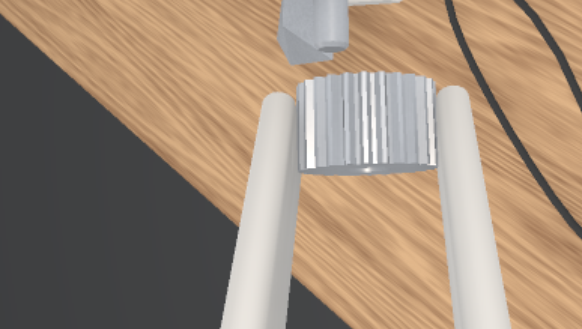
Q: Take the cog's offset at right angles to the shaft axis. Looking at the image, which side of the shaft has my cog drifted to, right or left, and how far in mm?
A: Right, 6.3 mm
